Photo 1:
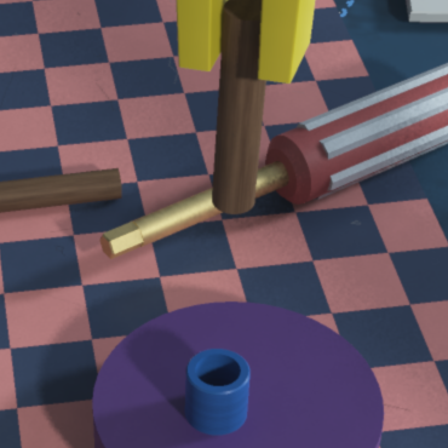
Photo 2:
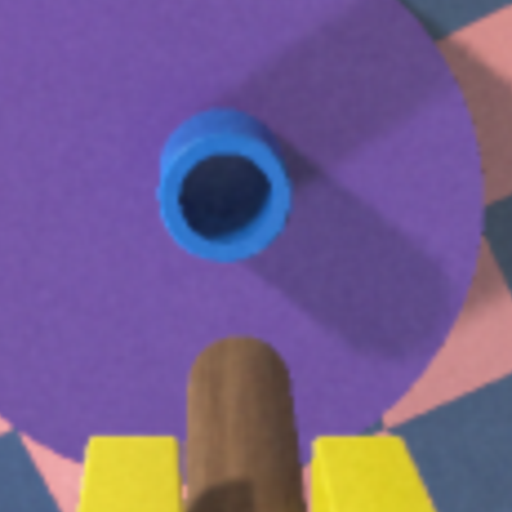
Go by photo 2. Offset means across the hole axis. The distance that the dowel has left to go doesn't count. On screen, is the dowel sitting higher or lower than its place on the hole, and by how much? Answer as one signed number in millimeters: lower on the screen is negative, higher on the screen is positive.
-6 mm
